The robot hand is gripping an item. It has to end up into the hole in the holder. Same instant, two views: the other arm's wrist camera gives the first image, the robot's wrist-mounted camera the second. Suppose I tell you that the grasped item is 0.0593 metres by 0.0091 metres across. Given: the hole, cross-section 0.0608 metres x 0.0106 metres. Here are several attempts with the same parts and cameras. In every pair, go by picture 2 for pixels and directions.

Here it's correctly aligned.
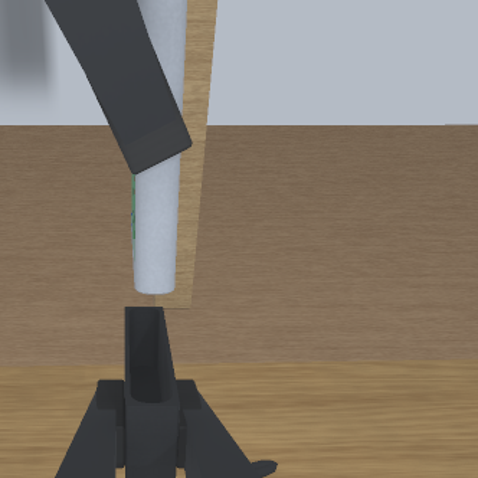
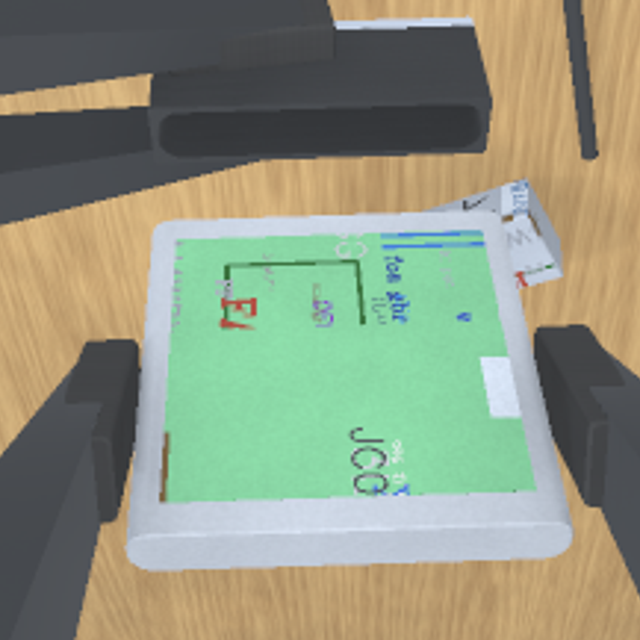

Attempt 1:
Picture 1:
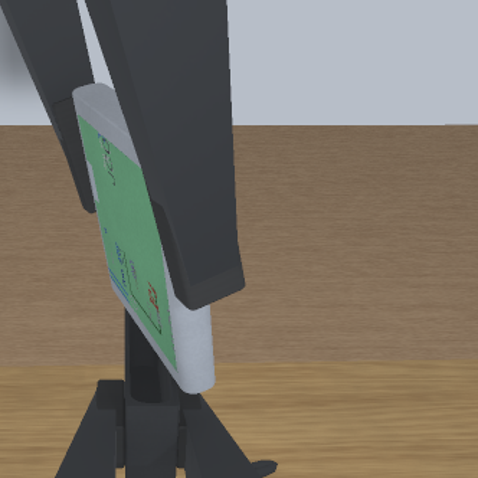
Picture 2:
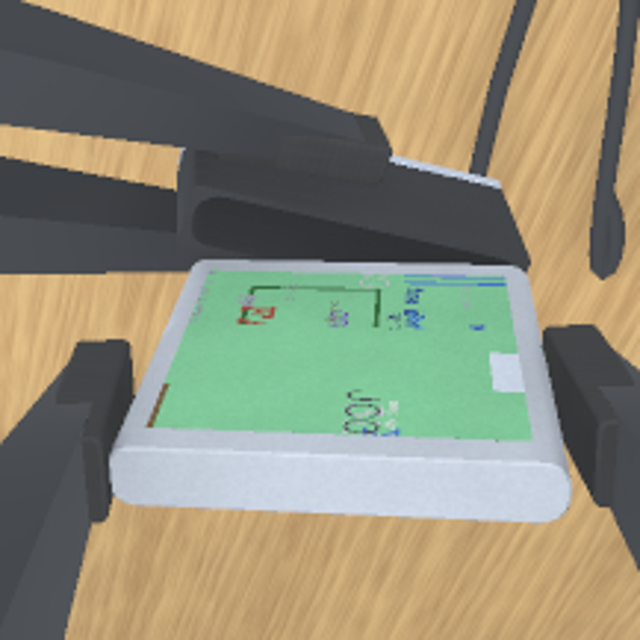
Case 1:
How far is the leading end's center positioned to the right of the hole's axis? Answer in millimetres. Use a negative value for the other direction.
-1.3
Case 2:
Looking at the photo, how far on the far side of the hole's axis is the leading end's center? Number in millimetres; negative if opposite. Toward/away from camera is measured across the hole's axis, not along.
+2.3
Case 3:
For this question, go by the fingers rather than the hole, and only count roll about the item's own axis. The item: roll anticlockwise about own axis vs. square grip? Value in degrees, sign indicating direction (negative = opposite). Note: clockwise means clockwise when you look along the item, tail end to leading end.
0
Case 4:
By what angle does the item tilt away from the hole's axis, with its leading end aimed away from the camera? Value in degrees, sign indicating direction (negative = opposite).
+15

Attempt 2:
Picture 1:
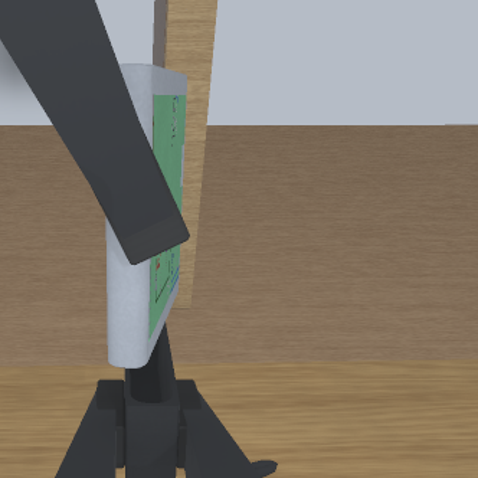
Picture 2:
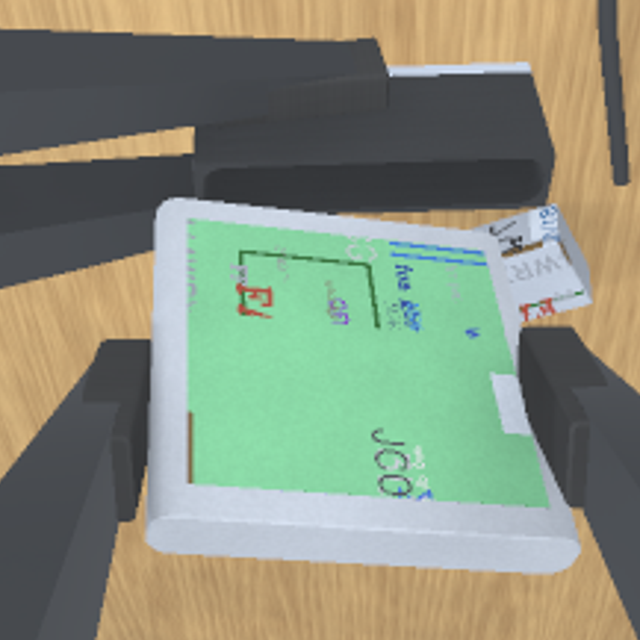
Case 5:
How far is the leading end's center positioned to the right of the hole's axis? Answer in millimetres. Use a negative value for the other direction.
-8.1
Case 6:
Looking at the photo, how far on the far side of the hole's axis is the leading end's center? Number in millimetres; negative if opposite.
-1.0
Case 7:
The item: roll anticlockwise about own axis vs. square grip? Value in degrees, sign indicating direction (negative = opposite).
-13

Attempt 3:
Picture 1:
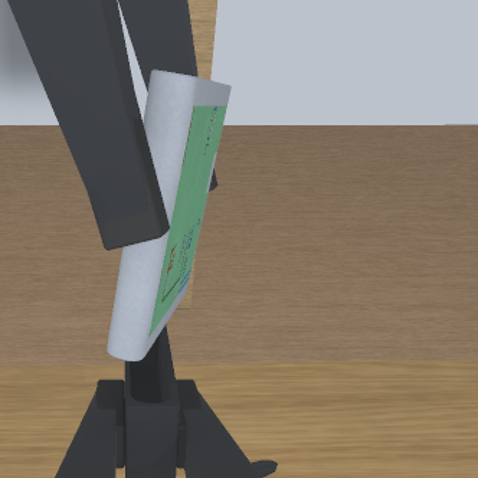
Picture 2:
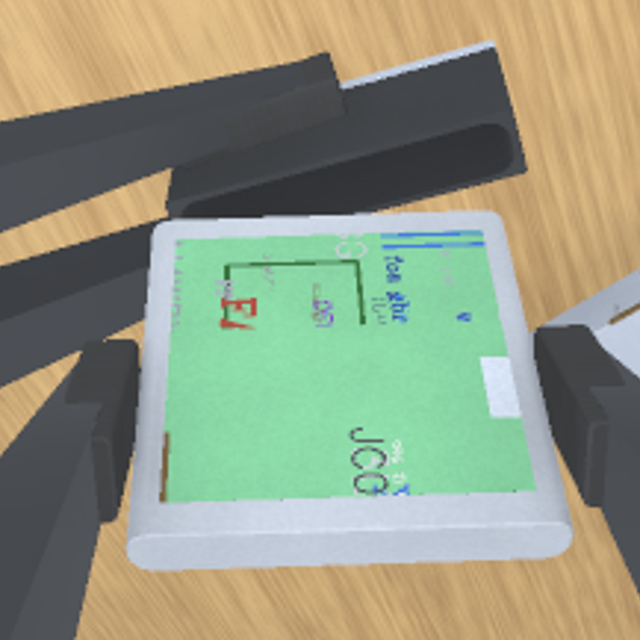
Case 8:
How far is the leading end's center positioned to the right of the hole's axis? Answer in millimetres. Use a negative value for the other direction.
-2.8
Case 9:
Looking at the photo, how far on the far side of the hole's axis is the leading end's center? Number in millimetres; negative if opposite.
+1.9
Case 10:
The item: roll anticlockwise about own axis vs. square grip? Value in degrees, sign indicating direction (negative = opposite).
0
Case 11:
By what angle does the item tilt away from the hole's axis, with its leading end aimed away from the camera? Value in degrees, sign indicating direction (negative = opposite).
-9

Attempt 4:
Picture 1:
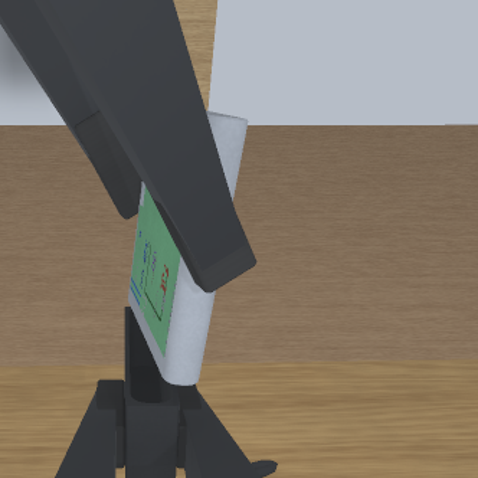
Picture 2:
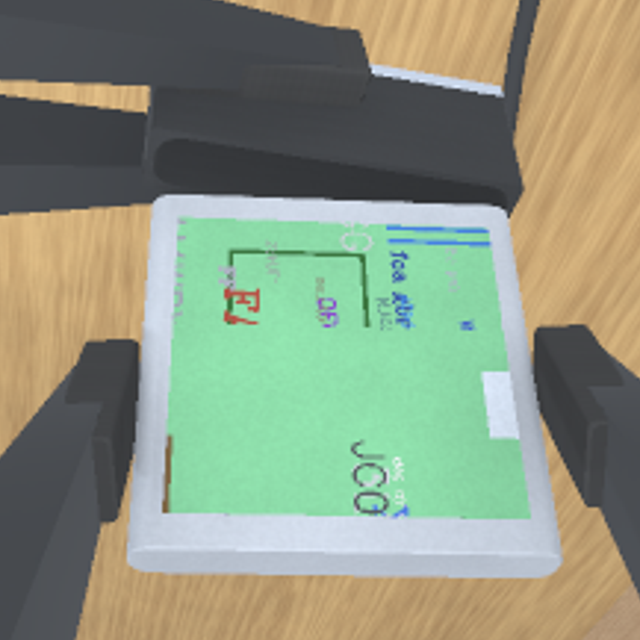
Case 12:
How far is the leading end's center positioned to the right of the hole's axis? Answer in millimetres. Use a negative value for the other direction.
-0.9
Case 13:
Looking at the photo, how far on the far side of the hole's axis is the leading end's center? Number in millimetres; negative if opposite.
+2.8
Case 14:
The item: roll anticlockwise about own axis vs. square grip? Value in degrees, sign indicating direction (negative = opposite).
-5
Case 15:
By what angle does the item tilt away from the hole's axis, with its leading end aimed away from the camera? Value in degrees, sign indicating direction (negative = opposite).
-6
